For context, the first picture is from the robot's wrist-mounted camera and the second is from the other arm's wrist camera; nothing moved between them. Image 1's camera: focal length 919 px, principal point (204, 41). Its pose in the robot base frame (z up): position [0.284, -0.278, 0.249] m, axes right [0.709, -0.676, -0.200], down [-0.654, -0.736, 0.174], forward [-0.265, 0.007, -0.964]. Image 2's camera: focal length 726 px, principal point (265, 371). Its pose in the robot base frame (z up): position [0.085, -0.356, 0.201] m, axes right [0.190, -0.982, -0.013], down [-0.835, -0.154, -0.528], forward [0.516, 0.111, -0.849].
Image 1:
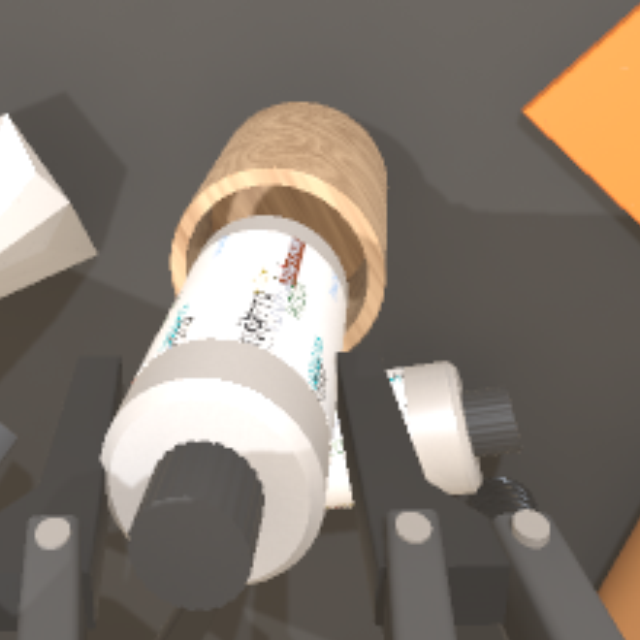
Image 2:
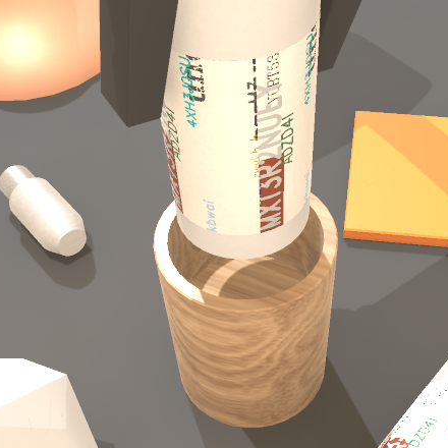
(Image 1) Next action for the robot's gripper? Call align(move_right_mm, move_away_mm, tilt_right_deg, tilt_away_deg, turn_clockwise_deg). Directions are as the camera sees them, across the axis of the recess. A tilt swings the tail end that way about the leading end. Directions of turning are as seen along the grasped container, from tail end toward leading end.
align(0.1, 0.5, 0, 0, 0)
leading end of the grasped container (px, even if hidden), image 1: (270, 285)
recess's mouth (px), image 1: (275, 272)
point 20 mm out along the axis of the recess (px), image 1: (262, 314)
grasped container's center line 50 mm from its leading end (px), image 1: (229, 421)
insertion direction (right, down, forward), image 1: [0.20, -0.17, 0.96]
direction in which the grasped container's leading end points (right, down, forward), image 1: [0.20, -0.17, 0.96]
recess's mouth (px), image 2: (245, 237)
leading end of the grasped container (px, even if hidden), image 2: (243, 213)
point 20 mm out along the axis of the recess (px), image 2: (242, 178)
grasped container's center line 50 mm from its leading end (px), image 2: (232, 26)
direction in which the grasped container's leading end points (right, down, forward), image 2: [0.01, 0.53, 0.85]
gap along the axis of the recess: 7.9 mm
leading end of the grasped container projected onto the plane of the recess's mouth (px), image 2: (244, 235)
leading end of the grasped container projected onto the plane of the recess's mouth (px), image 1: (275, 270)
